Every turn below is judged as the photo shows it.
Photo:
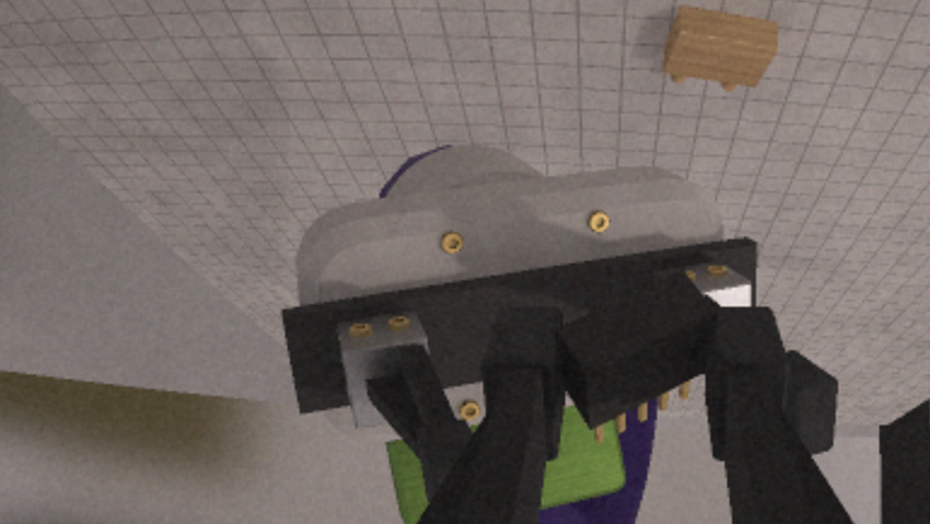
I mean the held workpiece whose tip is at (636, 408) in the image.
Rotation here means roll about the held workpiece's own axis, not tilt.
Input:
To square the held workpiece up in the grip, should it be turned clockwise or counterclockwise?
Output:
clockwise
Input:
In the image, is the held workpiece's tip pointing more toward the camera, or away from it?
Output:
away
